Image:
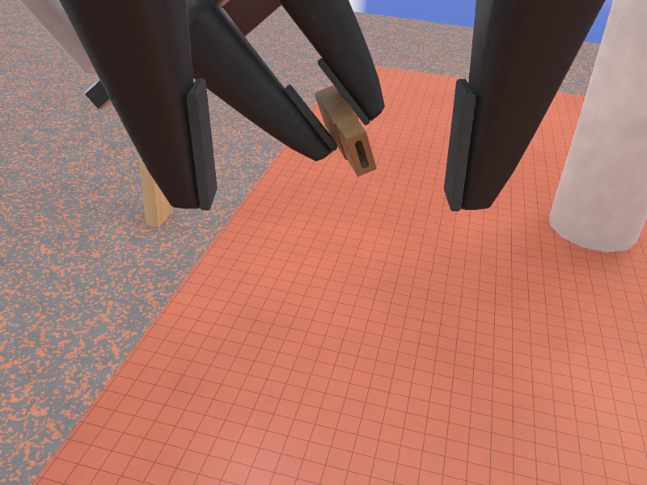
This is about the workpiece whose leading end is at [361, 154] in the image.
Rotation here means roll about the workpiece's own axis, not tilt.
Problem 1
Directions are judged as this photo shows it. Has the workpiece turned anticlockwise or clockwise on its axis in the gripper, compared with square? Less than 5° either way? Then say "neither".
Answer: clockwise
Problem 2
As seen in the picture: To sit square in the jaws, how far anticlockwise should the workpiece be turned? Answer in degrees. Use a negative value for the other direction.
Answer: 18.6
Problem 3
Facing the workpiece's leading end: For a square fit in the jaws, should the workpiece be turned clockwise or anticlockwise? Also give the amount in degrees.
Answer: 18.6° anticlockwise
